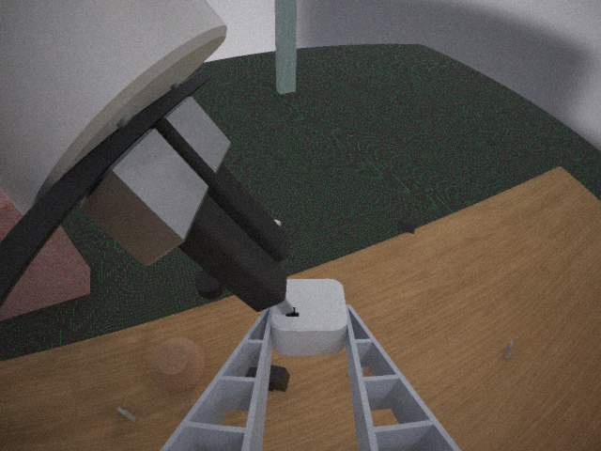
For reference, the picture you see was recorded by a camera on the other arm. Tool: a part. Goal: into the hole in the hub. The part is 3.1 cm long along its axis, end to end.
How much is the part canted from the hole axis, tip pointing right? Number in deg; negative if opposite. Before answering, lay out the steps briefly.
Tip at [288, 309]
10 mm back along its center line: [278, 294]
If it were straight, that would be at [287, 291]
The difference has a component of 9.4 px left
At about 2.54 px/mm, that's 9.4 / 2.54 = 3.7 mm
Its rear end leans asin(3.7 / 10) = 22° that way, so its tip points right
So: 22
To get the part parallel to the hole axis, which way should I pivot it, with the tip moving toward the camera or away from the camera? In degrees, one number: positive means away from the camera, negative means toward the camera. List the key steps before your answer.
Tip at [288, 309]
10 mm back along its center line: [278, 294]
If it were straight, that would be at [287, 291]
The difference has a component of 0.8 px toward the camera
At about 1.69 px/mm, that's 0.8 / 1.69 = 0.5 mm
Its rear end leans asin(0.5 / 10) = 3° that way, so its tip points away from the camera
So: -3
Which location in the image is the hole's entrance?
[292, 311]
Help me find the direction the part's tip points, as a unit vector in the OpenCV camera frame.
[0.36, 0.78, 0.51]
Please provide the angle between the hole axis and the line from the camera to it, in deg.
45
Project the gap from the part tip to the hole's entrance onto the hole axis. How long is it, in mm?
1.4 mm
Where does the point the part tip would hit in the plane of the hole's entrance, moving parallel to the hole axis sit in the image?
[288, 311]
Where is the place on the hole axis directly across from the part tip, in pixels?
[292, 309]
